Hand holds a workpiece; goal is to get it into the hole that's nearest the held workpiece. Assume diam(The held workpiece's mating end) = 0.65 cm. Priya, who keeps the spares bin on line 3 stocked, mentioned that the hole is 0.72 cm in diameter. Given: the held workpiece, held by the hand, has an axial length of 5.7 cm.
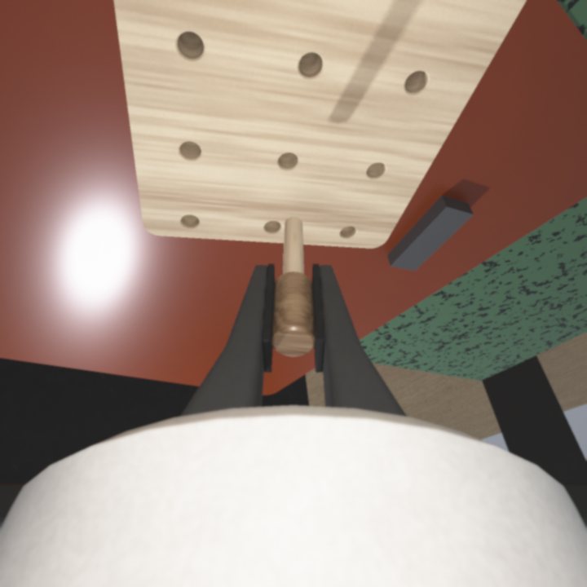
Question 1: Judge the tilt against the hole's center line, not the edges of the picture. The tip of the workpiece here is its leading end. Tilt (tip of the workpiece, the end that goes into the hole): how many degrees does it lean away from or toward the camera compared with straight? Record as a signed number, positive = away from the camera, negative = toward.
16°
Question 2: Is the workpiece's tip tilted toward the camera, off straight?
No.
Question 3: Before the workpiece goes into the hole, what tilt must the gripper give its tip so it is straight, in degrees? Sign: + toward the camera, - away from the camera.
+16°
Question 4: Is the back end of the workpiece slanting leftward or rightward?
It slants leftward.
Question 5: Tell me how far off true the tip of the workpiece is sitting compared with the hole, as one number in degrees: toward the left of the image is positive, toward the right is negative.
-4°
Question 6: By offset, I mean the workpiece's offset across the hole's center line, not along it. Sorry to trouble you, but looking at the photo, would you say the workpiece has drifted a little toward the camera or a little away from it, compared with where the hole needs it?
away
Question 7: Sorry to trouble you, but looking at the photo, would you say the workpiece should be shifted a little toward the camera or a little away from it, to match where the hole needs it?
toward
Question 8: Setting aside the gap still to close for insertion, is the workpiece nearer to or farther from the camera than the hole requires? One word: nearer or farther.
farther
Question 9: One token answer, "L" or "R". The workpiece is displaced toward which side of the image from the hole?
L
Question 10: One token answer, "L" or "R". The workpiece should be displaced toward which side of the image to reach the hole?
R
